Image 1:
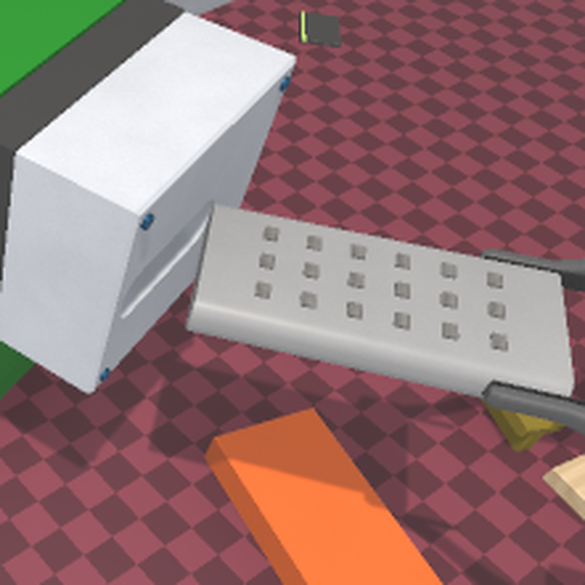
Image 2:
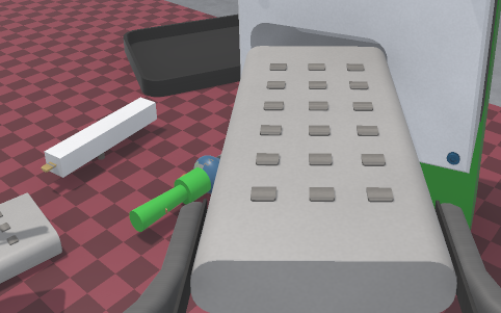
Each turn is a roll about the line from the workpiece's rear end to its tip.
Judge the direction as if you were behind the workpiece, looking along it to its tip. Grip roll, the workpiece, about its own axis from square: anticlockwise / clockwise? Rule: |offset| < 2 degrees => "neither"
neither
